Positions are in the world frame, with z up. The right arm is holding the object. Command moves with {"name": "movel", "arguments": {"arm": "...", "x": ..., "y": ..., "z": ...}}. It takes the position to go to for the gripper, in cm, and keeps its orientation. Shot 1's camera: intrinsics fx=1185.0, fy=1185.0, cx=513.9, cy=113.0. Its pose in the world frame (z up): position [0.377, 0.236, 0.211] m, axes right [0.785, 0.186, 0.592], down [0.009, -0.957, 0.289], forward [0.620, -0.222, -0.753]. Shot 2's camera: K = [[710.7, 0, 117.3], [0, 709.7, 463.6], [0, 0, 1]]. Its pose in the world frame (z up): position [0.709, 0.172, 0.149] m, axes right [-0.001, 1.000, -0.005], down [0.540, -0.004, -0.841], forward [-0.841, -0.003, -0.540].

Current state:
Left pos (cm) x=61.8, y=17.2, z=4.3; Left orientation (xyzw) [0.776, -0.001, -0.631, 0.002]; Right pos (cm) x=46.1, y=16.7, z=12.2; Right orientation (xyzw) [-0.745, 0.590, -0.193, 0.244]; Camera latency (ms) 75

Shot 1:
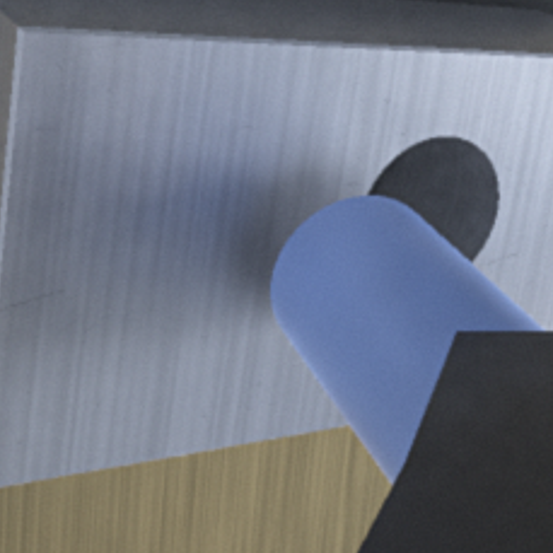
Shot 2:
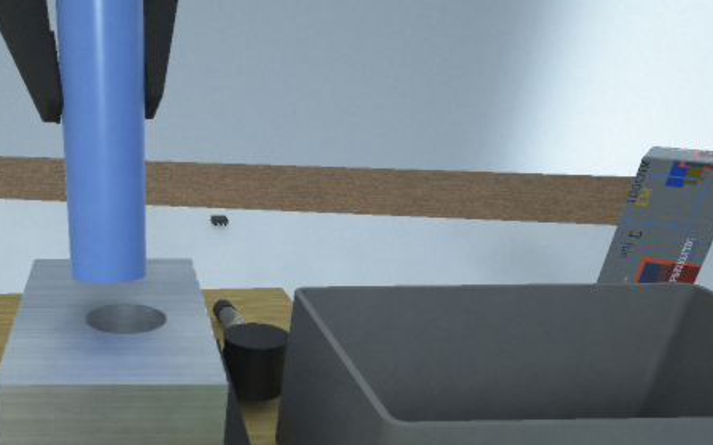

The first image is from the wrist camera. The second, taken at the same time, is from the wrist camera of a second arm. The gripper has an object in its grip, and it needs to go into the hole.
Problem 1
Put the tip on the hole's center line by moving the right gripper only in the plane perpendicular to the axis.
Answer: {"name": "movel", "arguments": {"arm": "right", "x": 47.9, "y": 17.3, "z": 12.2}}
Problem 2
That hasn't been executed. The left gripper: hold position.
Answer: {"name": "movel", "arguments": {"arm": "left", "x": 61.8, "y": 17.2, "z": 4.3}}
